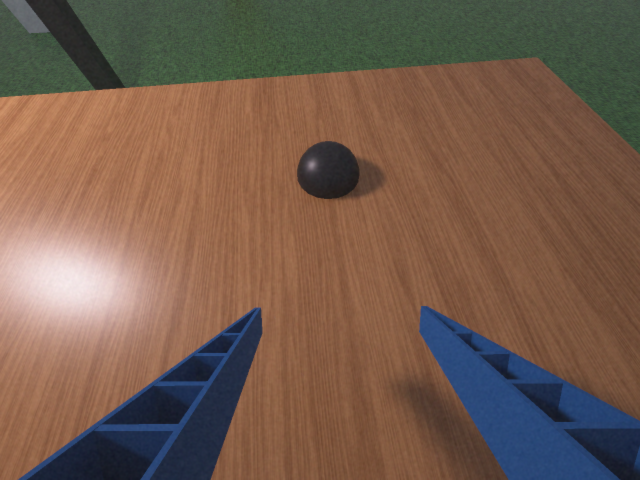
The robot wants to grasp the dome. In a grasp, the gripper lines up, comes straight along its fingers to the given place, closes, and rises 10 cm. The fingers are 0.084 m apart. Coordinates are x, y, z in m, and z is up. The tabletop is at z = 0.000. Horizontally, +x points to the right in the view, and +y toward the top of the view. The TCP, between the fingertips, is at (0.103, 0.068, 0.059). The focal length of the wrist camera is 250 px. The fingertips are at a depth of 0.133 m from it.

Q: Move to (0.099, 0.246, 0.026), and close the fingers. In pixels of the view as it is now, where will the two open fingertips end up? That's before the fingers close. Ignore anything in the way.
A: (285, 142) and (370, 141)

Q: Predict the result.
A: It slips out of the fingers as they lift.

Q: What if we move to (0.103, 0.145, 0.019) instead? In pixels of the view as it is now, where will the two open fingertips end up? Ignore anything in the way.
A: (282, 233) and (385, 232)

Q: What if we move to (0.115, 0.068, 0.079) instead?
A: (279, 311) and (462, 309)

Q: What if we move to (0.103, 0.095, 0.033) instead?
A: (274, 286) and (398, 285)

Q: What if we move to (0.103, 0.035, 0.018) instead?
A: (270, 390) and (408, 389)

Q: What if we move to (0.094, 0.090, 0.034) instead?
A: (261, 294) and (388, 293)

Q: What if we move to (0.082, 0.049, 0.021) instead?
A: (238, 363) and (372, 363)

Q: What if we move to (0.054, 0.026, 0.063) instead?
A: (139, 417) and (330, 416)
